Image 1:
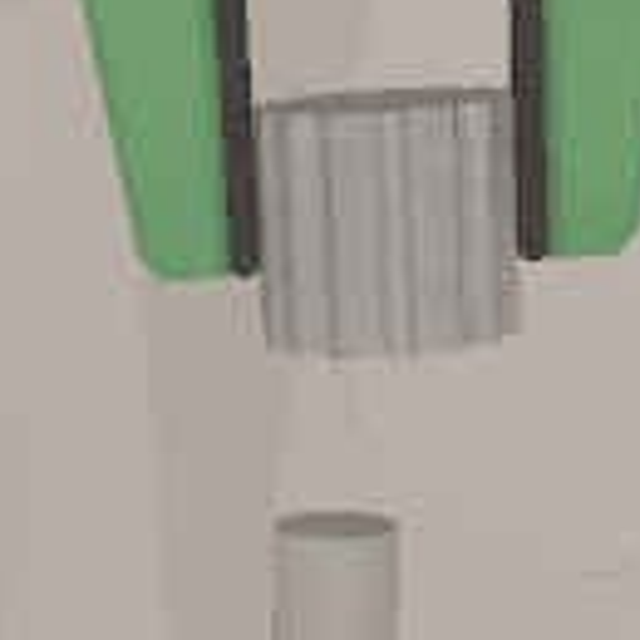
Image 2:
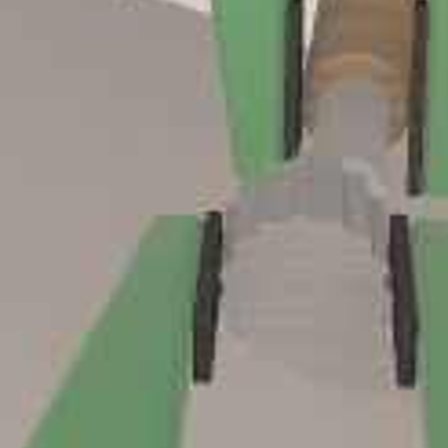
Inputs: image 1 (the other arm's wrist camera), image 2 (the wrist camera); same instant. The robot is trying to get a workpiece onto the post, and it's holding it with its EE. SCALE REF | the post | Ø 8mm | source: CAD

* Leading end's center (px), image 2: [305, 227]
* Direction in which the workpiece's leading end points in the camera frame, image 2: [0.06, -0.41, 0.91]
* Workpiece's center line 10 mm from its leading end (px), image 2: [305, 274]
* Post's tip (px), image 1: [336, 524]
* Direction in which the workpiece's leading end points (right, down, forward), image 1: [0.07, 0.94, 0.33]
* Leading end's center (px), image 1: [391, 334]
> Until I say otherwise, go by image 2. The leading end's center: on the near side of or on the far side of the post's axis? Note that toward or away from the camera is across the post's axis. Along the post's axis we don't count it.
Near side
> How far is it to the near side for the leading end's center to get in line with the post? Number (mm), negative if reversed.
-1.8
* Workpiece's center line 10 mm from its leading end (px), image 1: [384, 166]
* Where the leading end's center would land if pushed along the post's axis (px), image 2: [314, 172]
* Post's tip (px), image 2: [344, 193]
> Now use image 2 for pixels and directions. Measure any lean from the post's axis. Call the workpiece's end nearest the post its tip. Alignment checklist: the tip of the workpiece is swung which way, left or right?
left
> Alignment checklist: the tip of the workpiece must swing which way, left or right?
right
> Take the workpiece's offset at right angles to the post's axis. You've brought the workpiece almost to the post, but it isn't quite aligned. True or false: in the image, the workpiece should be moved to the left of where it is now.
False
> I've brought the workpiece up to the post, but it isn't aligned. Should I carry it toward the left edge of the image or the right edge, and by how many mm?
The right edge, 3.3 mm
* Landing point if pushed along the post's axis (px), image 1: [386, 533]
